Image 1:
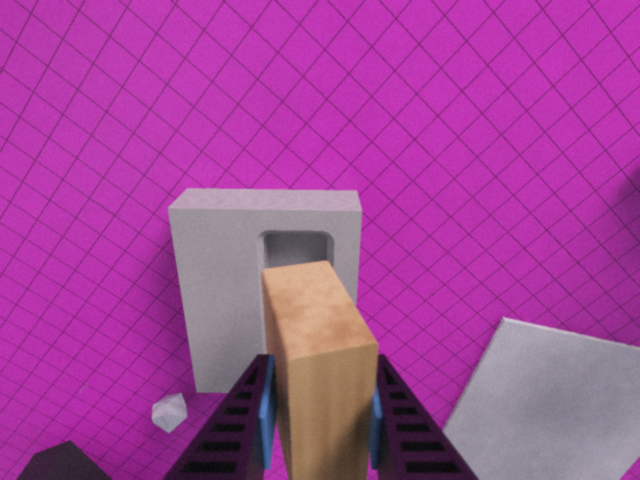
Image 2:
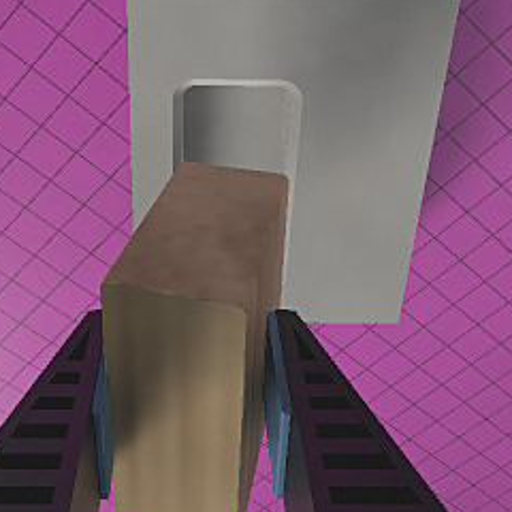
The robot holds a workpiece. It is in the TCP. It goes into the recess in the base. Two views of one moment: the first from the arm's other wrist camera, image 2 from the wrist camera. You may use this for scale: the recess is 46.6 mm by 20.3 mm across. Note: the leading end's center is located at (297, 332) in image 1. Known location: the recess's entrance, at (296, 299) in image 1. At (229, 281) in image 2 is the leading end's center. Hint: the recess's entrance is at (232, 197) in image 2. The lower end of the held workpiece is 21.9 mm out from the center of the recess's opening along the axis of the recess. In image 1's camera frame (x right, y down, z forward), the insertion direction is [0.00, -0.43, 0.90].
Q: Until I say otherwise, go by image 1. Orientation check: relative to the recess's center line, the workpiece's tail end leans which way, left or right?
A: right
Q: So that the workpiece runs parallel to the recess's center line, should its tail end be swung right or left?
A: left
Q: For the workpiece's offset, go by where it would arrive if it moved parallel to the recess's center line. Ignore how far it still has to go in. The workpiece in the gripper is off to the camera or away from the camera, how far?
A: To the camera, 3.6 mm.
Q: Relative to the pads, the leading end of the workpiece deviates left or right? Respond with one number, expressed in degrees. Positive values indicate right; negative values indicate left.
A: -15.8
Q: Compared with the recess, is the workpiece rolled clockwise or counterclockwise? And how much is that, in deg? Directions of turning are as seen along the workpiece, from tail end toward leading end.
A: 0.9 degrees counterclockwise
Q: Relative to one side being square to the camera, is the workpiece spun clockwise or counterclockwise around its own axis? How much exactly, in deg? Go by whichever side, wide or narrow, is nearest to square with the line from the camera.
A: 14.0 degrees clockwise
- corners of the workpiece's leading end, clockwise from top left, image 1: (260, 269), (329, 259), (327, 384), (269, 396)
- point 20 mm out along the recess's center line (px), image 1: (292, 338)
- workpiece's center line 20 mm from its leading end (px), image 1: (316, 385)
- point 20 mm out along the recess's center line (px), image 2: (239, 257)
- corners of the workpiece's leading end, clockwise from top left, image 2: (179, 159), (289, 174), (274, 388), (180, 368)
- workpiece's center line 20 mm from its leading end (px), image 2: (199, 362)
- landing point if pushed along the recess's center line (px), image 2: (223, 212)
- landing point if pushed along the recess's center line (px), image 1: (301, 291)
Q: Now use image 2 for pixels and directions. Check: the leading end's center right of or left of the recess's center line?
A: left
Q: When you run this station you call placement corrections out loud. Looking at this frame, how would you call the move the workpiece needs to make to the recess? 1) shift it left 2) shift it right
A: 2
